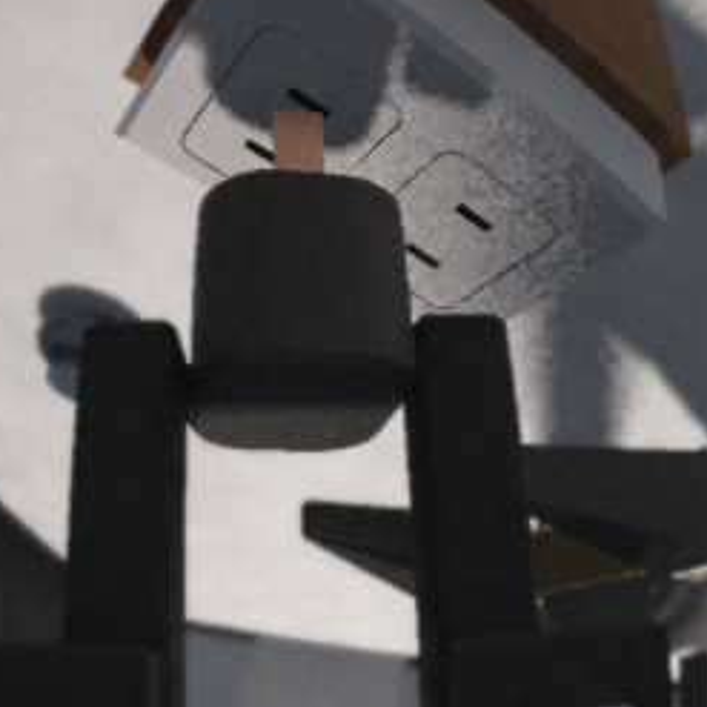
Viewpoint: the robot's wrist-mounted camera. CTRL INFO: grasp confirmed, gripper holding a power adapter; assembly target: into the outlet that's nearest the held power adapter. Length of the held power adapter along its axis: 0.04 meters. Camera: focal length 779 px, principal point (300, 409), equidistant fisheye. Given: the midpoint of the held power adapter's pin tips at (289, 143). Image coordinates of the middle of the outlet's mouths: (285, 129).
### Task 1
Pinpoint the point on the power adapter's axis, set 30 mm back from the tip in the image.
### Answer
(294, 338)
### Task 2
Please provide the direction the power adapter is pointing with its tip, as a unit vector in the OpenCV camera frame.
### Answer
[-0.03, -0.94, 0.35]
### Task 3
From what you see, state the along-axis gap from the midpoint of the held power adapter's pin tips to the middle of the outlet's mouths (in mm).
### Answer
7.9 mm
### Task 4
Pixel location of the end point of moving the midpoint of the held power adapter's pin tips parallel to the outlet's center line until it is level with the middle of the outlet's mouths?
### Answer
(302, 110)
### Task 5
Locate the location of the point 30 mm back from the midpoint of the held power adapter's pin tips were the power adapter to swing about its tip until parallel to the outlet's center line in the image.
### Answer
(228, 306)
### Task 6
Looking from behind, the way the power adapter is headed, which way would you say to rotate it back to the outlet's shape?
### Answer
Clockwise.
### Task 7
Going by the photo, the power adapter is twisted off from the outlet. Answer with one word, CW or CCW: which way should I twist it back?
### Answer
CW
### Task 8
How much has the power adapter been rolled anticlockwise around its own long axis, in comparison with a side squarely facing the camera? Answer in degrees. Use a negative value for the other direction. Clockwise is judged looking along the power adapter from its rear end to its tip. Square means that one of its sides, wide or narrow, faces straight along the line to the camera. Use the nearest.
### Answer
-10
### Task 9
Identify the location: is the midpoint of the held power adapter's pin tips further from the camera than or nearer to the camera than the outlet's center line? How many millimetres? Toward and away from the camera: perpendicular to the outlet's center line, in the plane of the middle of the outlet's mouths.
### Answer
Nearer, 4.4 mm
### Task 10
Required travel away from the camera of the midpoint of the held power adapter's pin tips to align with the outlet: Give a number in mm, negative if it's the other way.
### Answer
+4.4
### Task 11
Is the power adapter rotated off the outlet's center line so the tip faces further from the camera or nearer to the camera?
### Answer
Nearer
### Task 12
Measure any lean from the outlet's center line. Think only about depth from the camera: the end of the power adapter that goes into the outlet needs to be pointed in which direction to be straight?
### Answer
Away from the camera
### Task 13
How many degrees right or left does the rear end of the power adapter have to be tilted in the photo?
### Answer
17° left.
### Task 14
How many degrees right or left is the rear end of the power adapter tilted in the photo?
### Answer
17° right.
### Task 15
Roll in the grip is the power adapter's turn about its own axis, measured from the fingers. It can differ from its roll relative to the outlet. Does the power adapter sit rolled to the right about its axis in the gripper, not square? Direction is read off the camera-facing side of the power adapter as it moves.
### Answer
Yes
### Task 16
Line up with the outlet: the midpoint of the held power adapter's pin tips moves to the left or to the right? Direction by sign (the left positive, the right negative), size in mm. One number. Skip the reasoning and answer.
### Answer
+1.3
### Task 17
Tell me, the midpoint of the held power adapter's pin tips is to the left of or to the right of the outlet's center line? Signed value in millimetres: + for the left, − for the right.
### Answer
-1.3
